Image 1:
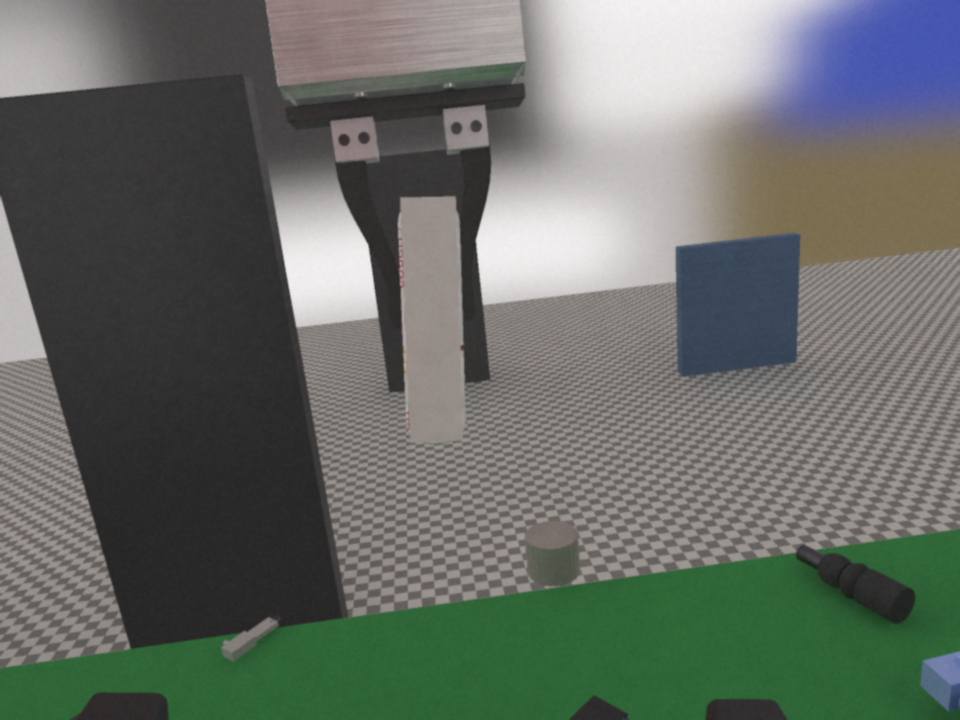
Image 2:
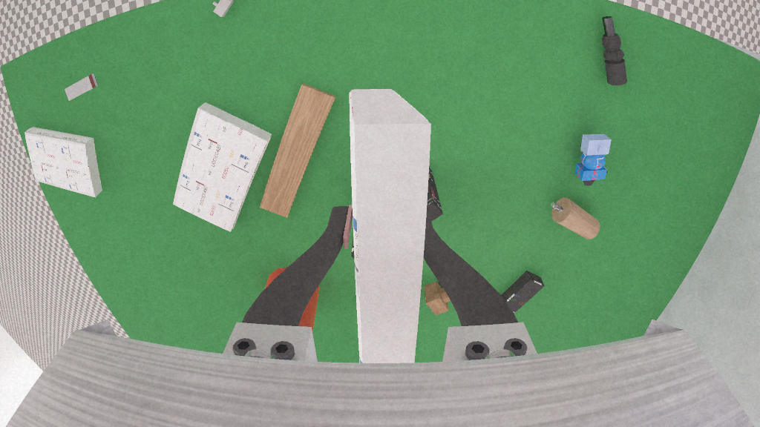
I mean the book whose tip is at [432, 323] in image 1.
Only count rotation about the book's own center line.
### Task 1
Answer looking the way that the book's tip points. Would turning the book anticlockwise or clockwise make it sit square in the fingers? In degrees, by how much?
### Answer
5° clockwise
